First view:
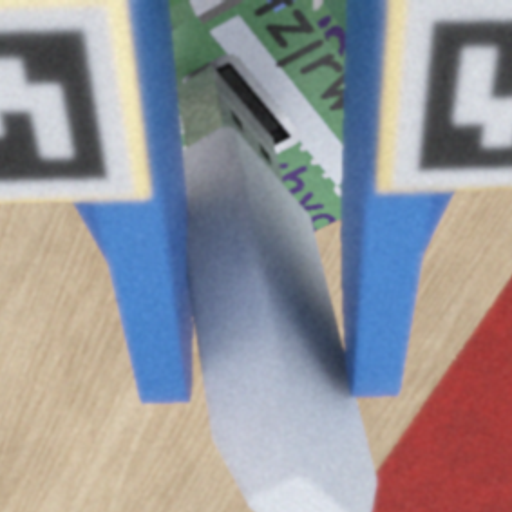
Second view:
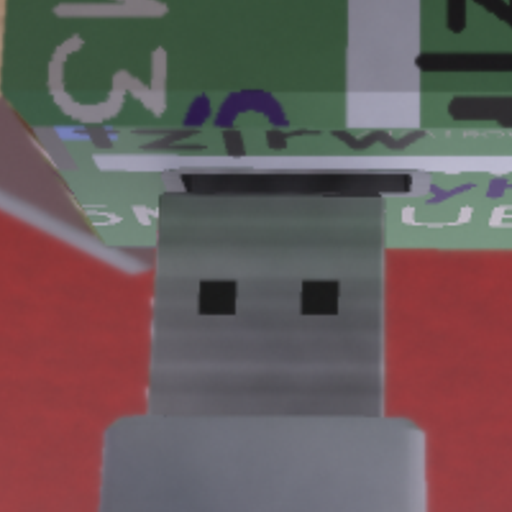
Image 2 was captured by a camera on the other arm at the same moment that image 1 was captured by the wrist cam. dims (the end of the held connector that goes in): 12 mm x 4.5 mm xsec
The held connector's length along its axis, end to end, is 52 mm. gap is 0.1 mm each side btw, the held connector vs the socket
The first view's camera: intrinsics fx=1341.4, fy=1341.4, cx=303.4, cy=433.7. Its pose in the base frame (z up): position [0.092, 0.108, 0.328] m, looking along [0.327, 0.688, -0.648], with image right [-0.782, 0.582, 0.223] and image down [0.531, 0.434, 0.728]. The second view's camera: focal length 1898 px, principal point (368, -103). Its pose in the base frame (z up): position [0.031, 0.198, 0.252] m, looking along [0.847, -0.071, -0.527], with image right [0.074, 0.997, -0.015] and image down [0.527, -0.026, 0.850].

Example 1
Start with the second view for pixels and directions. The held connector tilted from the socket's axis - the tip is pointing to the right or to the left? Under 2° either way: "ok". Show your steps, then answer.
Tip at (273, 205)
10 mm back along its center line: (267, 391)
If it were straight, that would be at (269, 395)
The difference has a component of 1.3 px to the left
At about 19.31 px/mm, that's 1.3 / 19.31 = 0.1 mm
Its rear end leans asin(0.1 / 10) = 1° that way, so its tip points to the right
Answer: ok
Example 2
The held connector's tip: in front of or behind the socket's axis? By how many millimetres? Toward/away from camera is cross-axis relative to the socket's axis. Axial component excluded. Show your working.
The second view: tip at (273, 205), socket at (297, 182)
The first view: tip at (225, 113), socket at (242, 110)
Let g be the gap along the axis, d the offset away from the second view's camera, and s the offset to the right in the second view
s ≈ -1.3 mm
In the second view it looks 1.2 mm out along the axis: 0.98 g + 0.22 d = 1.2
In the first view it looks -1.8 mm across the axis (right is positive): -0.89 d + 0.47 s = -1.8
Solving: g = 0.9 mm, d = 1.3 mm
Answer: 1.3 mm behind
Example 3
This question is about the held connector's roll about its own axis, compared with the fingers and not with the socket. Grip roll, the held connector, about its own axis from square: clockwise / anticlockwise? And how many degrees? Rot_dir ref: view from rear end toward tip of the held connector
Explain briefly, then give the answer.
Across its tip, its midline runs from (161, 204) to (384, 205)
Square in the fingers, that would run from (173, 185) to (367, 223)
So it's rolled about 31° anticlockwise
Answer: 31° anticlockwise
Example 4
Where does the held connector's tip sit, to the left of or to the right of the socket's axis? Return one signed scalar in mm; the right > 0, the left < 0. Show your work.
Tip at (273, 205), socket at (297, 182)
Gap along the axis ≈ 0.9 mm
Pushed straight in, it lands at (273, 188)
Its miss has a component of 23.8 px to the left
Scale that way ≈ 18.58 px/mm
Offset = 23.8 / 18.58 = 1.3 mm
Answer: -1.3
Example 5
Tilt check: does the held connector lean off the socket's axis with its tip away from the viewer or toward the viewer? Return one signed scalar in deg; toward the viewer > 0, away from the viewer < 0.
-6
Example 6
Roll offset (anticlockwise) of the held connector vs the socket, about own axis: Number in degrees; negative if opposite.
0
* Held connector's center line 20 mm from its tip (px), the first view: (252, 245)
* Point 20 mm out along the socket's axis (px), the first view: (253, 250)
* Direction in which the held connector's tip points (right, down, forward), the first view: [-0.17, -0.77, 0.62]
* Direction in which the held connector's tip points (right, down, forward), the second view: [0.00, -0.89, 0.46]
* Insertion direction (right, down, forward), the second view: [0.00, -0.93, 0.36]
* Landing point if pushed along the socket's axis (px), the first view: (225, 107)
